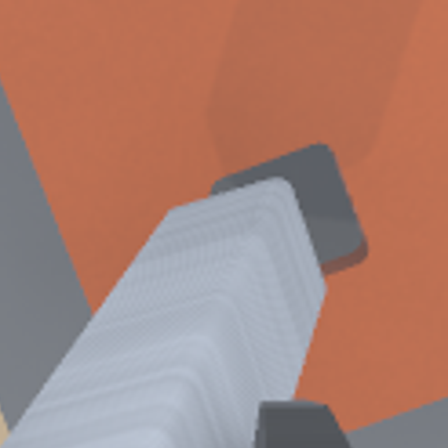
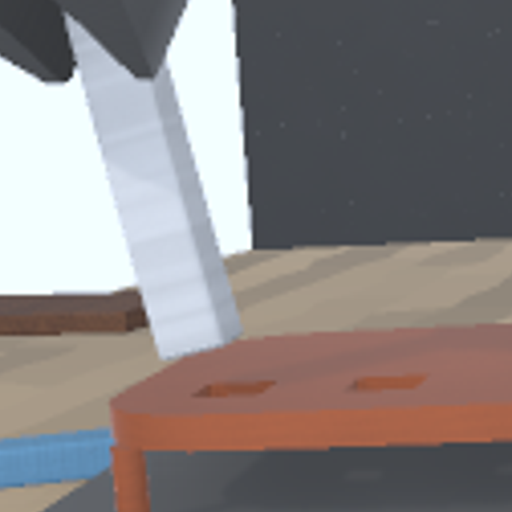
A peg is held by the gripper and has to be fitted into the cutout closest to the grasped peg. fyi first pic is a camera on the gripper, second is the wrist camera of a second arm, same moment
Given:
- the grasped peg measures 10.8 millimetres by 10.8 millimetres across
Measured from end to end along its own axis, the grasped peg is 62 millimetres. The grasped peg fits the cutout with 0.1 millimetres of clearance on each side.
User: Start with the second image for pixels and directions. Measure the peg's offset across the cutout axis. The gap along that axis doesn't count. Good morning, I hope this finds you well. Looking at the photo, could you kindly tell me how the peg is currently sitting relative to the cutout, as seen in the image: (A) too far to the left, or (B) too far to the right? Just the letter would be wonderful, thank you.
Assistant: A

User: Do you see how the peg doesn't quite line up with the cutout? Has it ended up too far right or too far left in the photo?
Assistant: It's ended up too far left.

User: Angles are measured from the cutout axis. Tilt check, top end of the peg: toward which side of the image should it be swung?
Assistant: Right

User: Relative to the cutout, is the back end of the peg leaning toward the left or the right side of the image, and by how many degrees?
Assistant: Toward the left side, 11 degrees

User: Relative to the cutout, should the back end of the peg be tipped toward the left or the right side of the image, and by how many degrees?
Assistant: Toward the right side, 11 degrees

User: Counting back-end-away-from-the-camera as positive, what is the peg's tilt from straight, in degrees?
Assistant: 3 degrees

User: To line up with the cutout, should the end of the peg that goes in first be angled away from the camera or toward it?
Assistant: away

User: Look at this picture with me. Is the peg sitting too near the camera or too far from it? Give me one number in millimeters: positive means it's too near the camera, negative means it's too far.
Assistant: -1 mm

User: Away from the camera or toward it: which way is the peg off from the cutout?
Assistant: away
